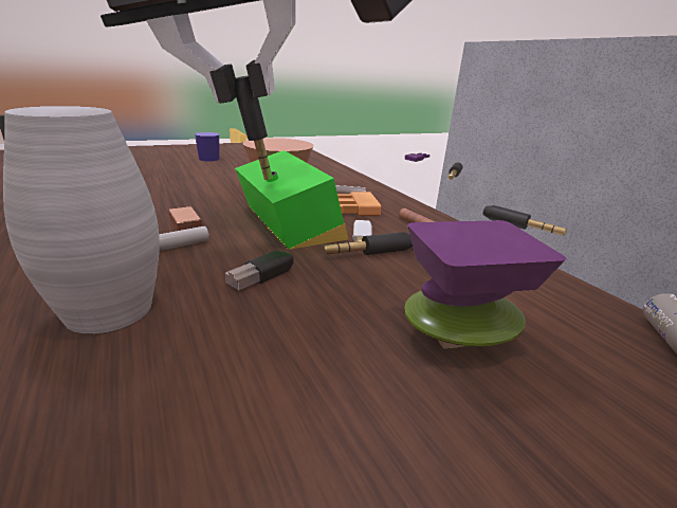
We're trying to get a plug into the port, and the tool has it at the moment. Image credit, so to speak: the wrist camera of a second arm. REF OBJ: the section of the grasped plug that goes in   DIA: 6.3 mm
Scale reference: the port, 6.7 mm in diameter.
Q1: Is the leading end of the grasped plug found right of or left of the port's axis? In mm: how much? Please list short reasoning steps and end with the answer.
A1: Tip at [268, 179], port at [270, 174]
Gap along the axis ≈ 0.3 mm
Pushed straight in, it lands at [268, 179]
Its miss has a component of 3.5 px left
Scale that way ≈ 1.39 px/mm
Offset = 3.5 / 1.39 = 2.5 mm
=> 2.5 mm left

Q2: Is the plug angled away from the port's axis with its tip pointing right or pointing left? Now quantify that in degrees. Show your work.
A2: Tip at [268, 179]
50 mm back along its center line: [249, 106]
If it were straight, that would be at [245, 107]
The difference has a component of 4.5 px right
At about 1.57 px/mm, that's 4.5 / 1.57 = 2.9 mm
Its tail end leans asin(2.9 / 50) = 3° that way, so its tip points left
=> 3 degrees left
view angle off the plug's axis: 69 degrees
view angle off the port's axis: 71 degrees
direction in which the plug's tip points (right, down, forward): [0.15, 0.82, 0.55]
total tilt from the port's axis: 3 degrees
